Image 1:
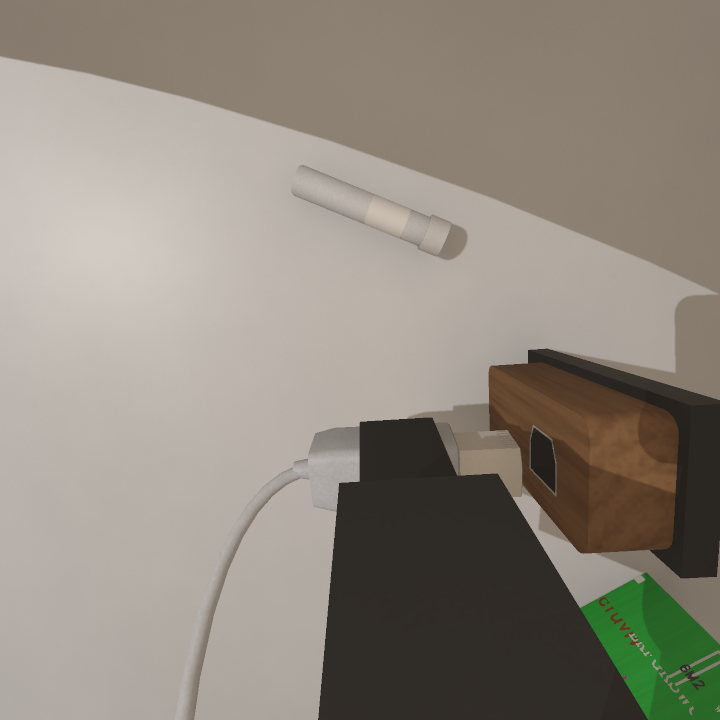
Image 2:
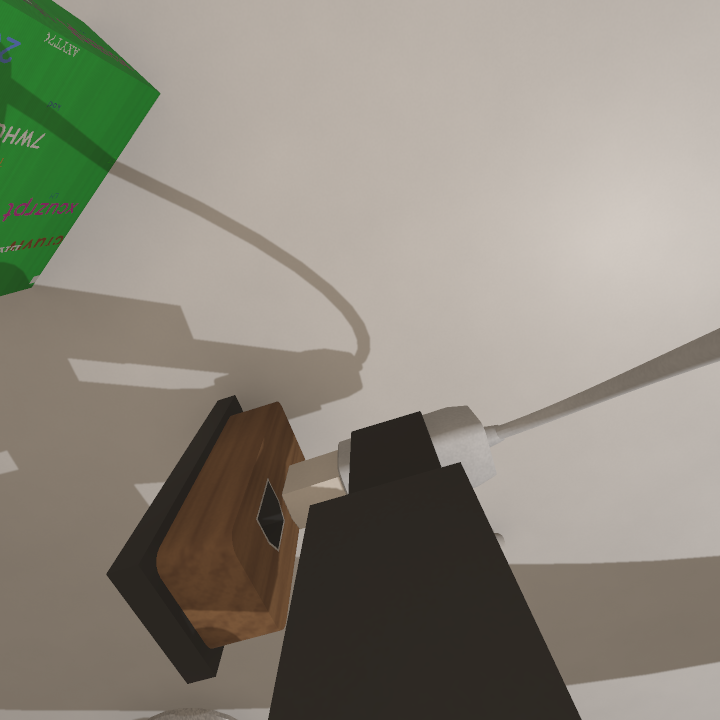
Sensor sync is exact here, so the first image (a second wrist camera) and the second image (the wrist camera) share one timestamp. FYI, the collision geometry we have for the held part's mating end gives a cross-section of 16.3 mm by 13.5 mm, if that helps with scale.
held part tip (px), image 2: [293, 498]
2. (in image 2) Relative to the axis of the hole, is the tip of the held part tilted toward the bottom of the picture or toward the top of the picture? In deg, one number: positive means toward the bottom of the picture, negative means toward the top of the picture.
1
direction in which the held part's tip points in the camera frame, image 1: [1.00, -0.06, -0.06]
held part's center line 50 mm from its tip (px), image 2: [454, 447]
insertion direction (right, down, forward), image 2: [-0.95, 0.30, 0.08]
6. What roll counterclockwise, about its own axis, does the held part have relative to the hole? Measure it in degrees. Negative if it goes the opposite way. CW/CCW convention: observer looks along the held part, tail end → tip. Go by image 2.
-6
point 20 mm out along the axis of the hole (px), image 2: [336, 498]
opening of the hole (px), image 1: [542, 456]
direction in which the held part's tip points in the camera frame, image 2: [-0.95, 0.31, 0.04]
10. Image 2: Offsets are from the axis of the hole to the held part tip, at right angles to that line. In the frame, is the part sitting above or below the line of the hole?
Above
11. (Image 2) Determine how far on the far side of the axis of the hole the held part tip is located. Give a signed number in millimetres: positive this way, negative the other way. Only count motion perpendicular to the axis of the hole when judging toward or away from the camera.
1.4
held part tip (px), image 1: [513, 460]
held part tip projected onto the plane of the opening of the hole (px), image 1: [537, 458]
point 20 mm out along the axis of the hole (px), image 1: [470, 461]
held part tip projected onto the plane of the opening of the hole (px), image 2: [271, 505]
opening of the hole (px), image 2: [272, 516]
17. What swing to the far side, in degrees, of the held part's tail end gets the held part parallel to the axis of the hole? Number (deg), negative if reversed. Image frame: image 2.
-2
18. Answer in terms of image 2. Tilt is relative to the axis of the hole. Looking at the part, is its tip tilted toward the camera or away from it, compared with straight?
toward
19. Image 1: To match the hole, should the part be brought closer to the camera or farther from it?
Closer
